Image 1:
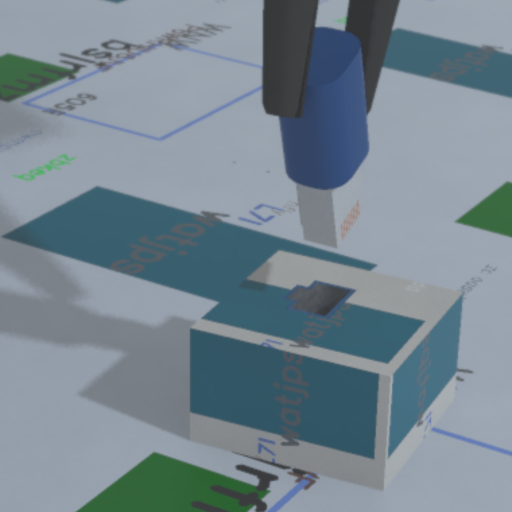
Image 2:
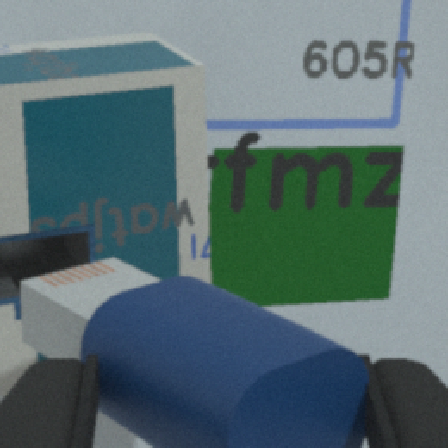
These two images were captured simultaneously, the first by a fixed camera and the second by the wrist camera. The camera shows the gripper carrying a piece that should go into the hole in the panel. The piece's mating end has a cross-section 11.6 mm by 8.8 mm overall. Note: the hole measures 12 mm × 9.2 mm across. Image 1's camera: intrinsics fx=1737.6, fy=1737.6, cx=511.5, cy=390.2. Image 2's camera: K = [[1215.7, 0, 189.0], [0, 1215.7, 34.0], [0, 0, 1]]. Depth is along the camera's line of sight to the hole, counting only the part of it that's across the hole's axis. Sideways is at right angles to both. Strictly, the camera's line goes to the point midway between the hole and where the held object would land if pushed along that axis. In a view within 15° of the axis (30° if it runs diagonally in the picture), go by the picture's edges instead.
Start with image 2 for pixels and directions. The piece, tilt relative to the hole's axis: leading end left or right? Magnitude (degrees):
18 degrees left

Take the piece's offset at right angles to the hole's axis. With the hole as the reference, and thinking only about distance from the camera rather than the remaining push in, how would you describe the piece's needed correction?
Further from the camera
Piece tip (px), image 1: (334, 225)
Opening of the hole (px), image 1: (321, 299)
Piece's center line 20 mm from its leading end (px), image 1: (325, 138)
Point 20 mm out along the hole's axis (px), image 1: (325, 200)
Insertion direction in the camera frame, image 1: [-0.09, 0.87, 0.49]
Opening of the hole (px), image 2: (40, 265)
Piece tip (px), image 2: (67, 298)
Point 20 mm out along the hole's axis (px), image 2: (77, 331)
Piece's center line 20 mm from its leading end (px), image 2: (177, 358)
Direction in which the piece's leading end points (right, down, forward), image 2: [-0.60, -0.12, 0.79]
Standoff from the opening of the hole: 16 mm
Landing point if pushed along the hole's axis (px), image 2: (39, 249)
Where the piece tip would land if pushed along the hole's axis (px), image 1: (331, 301)

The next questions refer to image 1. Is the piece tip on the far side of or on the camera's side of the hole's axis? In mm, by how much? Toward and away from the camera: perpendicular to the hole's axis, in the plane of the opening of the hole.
1 mm to the camera's side

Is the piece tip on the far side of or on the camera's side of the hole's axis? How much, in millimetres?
1 mm to the camera's side
